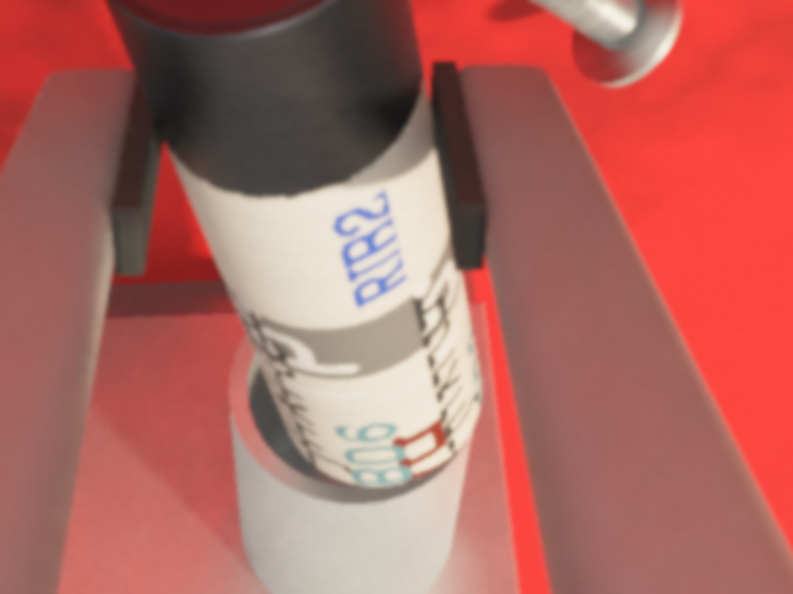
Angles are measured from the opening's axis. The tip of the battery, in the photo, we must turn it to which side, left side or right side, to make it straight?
left
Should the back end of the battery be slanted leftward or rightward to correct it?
It should be slanted rightward.
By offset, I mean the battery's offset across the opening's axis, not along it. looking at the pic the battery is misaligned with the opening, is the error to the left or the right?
to the right
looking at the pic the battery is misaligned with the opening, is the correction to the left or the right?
to the left
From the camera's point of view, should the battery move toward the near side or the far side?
Toward the far side.
